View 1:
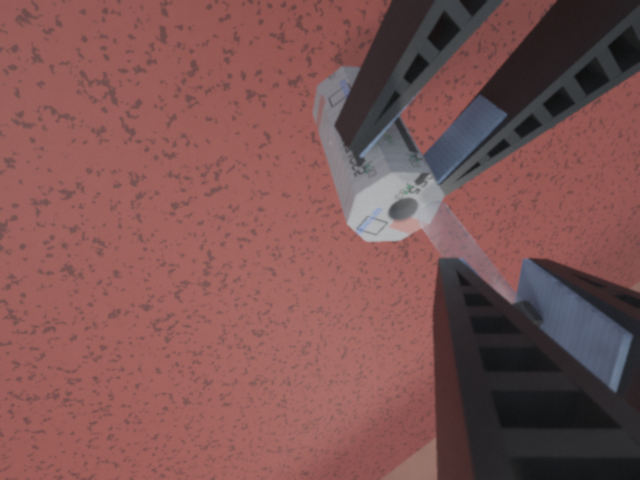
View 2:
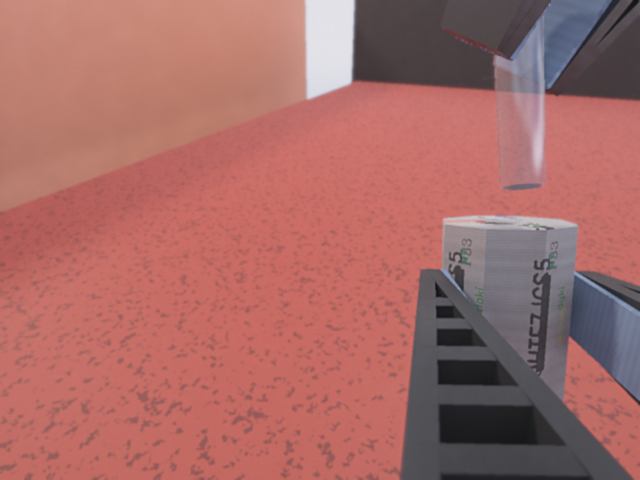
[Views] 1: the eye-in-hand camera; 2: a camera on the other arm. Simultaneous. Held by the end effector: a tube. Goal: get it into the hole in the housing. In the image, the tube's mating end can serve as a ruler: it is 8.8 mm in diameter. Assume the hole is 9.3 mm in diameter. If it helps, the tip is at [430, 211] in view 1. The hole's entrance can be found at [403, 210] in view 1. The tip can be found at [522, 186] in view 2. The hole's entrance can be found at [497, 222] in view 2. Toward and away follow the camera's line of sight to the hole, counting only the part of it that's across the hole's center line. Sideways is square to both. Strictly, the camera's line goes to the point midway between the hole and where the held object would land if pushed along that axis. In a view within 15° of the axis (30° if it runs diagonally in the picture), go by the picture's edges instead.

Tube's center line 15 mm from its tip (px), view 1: [460, 251]
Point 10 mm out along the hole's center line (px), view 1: [414, 234]
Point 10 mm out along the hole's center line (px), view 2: [499, 179]
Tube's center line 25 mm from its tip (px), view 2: [518, 61]
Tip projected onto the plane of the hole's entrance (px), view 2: [519, 225]
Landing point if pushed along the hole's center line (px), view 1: [420, 191]
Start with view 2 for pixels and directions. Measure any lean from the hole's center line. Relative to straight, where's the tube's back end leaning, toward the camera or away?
It's leaning toward the camera.
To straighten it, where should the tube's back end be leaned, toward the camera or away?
It should be leaned away from the camera.
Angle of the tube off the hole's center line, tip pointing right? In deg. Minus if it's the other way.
5
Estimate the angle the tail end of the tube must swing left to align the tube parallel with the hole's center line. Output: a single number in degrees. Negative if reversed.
-5
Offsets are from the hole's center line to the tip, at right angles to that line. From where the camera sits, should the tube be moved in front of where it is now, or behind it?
behind
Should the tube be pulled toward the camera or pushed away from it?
pushed
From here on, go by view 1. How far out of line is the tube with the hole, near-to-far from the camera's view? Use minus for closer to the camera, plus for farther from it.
-4.5 mm
